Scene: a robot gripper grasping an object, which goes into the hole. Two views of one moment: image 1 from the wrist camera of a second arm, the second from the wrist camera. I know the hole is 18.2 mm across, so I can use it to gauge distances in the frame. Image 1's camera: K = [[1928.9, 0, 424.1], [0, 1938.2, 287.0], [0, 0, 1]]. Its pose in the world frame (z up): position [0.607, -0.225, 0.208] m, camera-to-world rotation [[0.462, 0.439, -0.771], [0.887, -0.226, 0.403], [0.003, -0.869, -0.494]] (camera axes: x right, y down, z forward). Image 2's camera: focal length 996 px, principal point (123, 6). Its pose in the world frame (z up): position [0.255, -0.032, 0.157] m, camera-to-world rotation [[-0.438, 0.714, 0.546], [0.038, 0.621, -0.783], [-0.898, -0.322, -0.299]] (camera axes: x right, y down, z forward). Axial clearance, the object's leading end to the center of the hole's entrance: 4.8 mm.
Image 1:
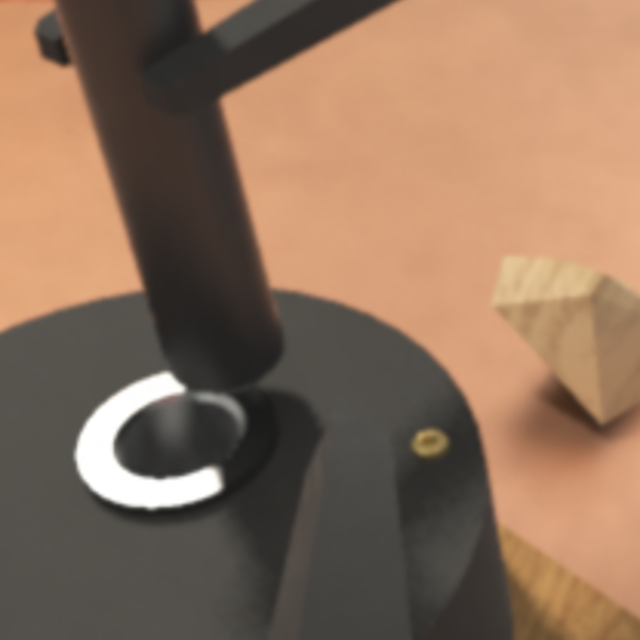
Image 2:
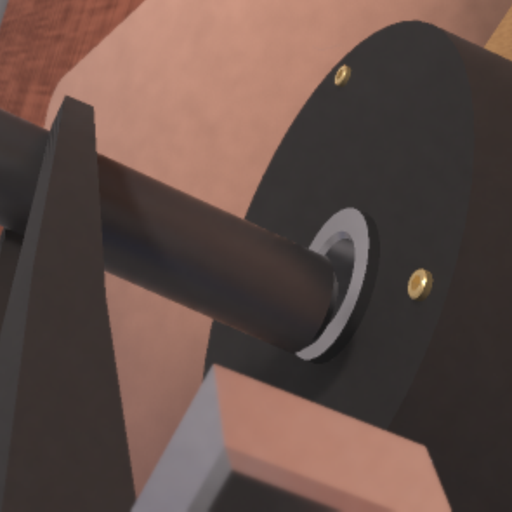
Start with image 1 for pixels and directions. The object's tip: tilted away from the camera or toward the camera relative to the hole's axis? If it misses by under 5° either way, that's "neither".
neither
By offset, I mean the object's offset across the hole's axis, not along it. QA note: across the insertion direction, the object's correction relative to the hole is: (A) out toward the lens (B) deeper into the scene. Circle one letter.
A
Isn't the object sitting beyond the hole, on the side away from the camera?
Yes
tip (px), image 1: (229, 365)
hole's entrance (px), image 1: (177, 434)
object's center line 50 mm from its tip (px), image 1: (146, 75)
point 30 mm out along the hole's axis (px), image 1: (129, 272)
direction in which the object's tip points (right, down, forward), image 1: [0.17, 0.80, 0.58]
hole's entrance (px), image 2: (326, 281)
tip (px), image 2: (316, 308)
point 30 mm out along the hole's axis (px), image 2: (185, 222)
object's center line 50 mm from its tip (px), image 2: (64, 195)
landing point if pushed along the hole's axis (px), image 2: (340, 318)
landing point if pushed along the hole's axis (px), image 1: (235, 389)
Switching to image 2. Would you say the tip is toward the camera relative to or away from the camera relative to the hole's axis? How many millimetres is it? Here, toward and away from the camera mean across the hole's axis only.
toward, 10.9 mm
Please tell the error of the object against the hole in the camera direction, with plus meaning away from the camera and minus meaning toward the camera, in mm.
-10.9 mm
